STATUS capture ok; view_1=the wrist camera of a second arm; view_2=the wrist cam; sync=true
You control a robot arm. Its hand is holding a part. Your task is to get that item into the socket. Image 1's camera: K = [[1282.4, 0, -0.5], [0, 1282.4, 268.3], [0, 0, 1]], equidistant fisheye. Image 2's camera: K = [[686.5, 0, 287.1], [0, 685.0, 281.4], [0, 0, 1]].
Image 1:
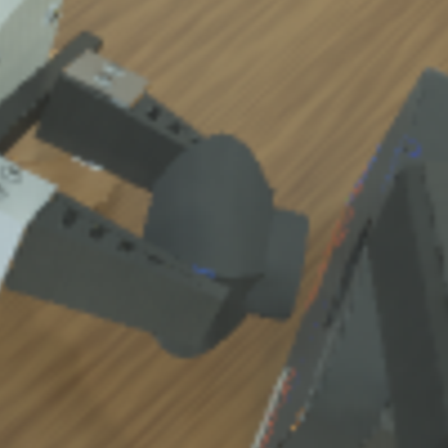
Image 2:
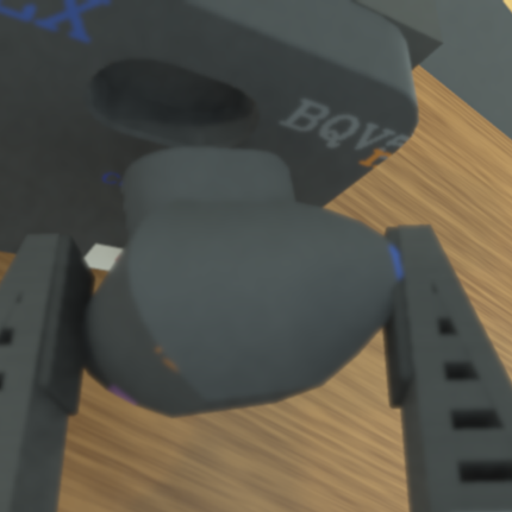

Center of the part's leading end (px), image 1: [298, 268]
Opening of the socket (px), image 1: [348, 273]
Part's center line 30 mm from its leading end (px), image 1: [152, 236]
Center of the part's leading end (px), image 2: [206, 172]
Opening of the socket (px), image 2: [174, 110]
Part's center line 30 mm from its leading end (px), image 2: [242, 387]
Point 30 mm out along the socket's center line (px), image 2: [176, 305]
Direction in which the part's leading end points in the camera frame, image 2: [-0.18, -0.95, 0.25]
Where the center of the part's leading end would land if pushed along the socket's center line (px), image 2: [204, 113]
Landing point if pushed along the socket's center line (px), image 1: [344, 287]
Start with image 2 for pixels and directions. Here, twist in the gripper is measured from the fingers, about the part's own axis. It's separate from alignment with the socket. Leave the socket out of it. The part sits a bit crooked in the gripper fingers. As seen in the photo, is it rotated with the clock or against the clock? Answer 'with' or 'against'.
with
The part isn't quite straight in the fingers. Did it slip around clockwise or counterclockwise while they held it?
It slipped around clockwise, 27 degrees.
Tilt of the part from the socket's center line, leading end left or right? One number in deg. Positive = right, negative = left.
-7
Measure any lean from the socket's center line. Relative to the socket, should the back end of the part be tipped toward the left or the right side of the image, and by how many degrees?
Toward the left side, 7 degrees
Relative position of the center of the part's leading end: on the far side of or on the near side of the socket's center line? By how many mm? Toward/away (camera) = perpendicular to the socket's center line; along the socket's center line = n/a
Far side, 1 mm
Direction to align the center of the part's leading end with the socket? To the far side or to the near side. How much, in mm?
Near side, 1 mm
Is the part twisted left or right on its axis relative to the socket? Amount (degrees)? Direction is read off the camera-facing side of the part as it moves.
Left, 8°
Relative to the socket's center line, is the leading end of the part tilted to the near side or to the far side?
Near side
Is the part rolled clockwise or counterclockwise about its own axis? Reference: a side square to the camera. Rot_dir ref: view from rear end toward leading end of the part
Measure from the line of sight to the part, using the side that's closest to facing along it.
Clockwise
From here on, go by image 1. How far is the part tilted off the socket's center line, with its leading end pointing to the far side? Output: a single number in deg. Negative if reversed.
2
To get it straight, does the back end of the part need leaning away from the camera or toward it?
Away from the camera
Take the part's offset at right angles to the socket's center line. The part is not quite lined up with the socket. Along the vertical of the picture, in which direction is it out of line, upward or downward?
Downward
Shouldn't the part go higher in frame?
Yes
